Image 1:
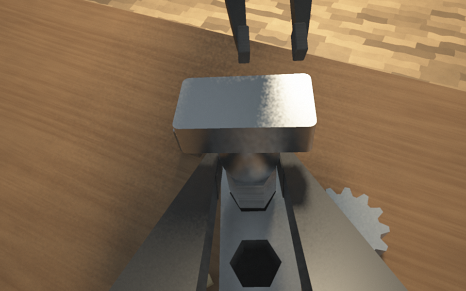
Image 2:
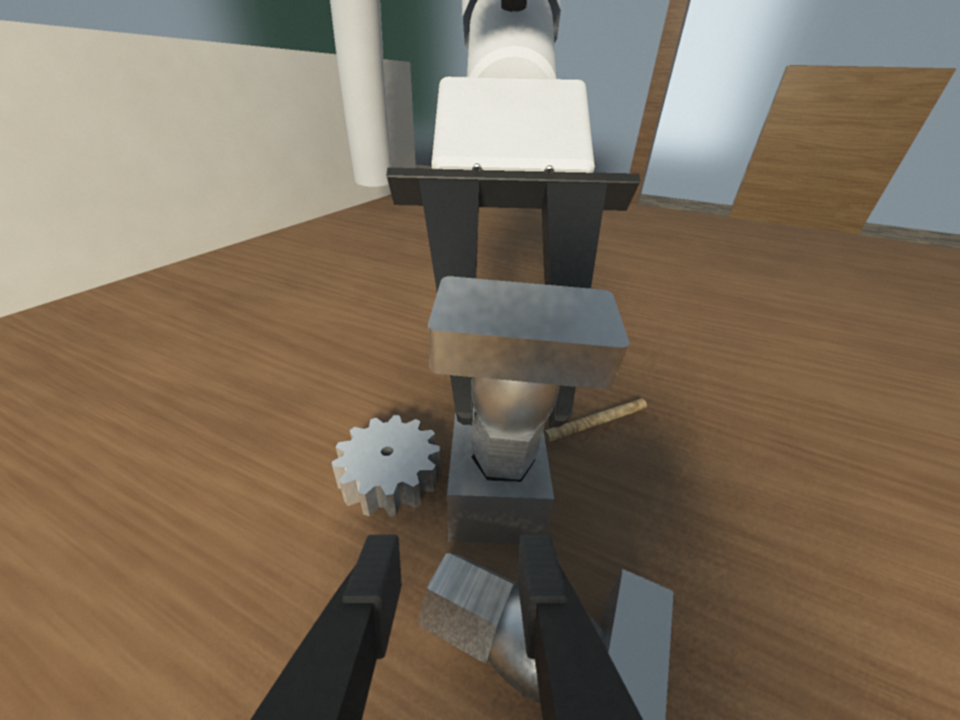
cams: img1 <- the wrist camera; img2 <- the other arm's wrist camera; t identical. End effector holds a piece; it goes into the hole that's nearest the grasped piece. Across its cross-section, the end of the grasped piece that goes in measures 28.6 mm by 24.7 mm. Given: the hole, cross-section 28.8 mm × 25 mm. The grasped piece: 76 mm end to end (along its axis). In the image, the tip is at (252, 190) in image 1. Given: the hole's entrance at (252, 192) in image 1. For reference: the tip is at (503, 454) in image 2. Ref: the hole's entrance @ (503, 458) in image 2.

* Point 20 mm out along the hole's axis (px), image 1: (251, 177)
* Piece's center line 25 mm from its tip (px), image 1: (250, 167)
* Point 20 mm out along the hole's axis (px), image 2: (506, 425)
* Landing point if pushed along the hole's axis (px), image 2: (503, 458)
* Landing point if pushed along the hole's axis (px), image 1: (252, 192)

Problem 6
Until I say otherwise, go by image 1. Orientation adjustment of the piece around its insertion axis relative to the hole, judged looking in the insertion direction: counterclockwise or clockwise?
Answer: counterclockwise

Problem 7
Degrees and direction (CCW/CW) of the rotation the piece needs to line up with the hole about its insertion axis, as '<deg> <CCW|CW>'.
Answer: 3 CCW

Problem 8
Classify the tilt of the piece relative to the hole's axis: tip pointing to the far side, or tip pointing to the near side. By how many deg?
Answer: 6 deg to the near side

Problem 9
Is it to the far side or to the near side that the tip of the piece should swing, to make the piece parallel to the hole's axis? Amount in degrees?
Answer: 6 deg to the far side

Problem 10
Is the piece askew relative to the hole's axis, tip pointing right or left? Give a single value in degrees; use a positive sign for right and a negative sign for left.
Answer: 1
